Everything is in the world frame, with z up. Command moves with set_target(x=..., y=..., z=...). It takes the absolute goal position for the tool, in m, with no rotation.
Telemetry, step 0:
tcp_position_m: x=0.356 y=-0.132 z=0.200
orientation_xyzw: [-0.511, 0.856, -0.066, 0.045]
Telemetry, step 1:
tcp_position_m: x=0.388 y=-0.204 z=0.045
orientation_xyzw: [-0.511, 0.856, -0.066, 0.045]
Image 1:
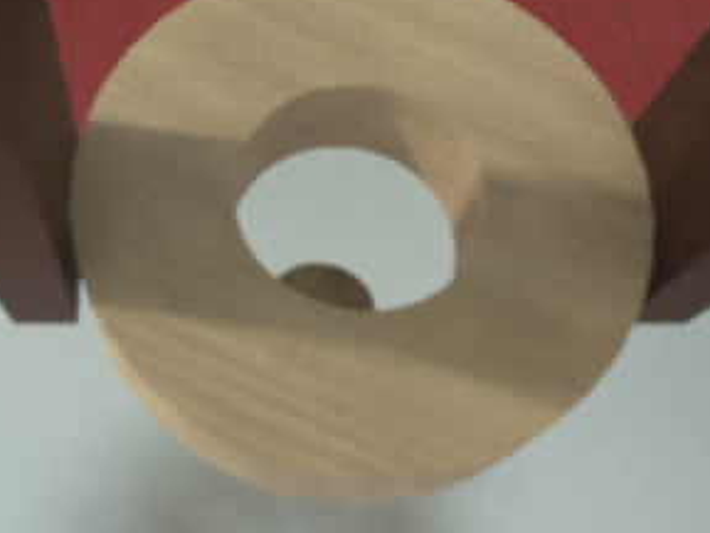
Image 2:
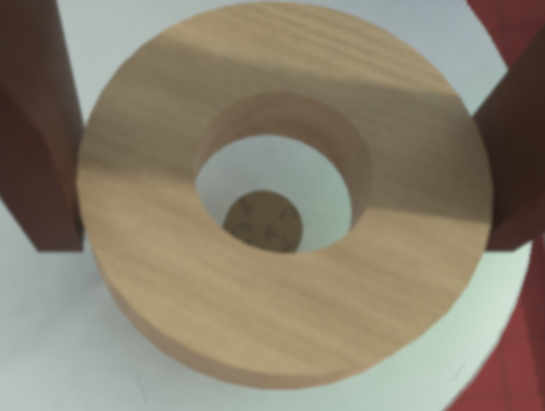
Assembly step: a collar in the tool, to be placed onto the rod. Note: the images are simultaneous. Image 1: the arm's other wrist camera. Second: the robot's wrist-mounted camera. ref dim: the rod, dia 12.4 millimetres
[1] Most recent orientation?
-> [-0.511, 0.856, -0.066, 0.045]
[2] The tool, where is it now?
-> x=0.388 y=-0.204 z=0.045
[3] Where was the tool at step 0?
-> x=0.356 y=-0.132 z=0.200
